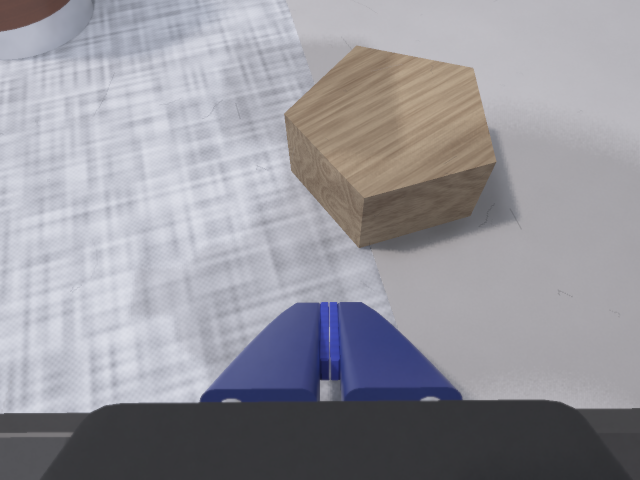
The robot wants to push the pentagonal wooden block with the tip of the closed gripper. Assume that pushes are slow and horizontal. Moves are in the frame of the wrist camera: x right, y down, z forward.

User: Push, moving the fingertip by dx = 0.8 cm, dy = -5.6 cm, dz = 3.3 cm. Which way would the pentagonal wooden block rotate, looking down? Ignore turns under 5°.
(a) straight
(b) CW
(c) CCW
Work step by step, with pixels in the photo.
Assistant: The push goes from (329, 310) to (348, 144).
In the photo, it goes mostly up.
The center of mass is at (389, 143). Projected to the push's height, it's at (390, 133).
The push's line passes left of the center of mass.
Pushing up, left of the center of mass, turns it clockwise.
Answer: b
